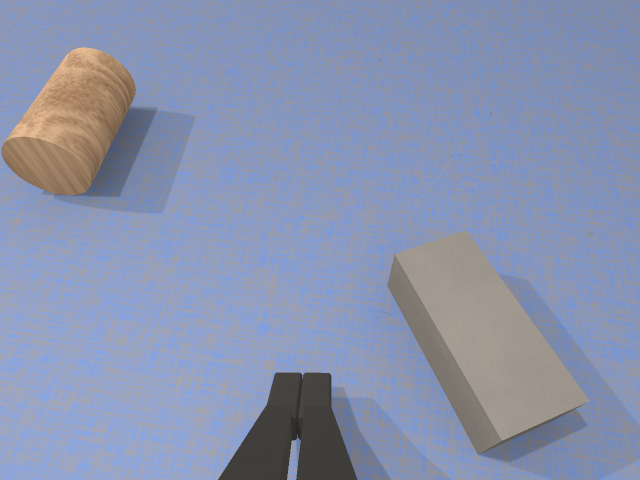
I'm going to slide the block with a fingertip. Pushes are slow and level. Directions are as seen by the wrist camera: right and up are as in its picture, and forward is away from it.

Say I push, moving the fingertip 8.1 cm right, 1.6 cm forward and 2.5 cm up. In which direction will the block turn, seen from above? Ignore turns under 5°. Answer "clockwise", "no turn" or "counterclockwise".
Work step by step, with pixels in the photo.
The push goes from (302, 383) to (498, 310).
In the photo, it goes mostly right.
The center of mass is at (471, 333).
The push's line passes above the center of mass.
Pushing right, above the center of mass, turns it clockwise.
Answer: clockwise

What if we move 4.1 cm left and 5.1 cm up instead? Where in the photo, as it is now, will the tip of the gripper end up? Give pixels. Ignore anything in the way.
(195, 248)

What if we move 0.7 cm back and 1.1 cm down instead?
(302, 421)

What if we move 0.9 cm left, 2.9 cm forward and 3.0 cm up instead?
(286, 294)

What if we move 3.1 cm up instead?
(302, 300)
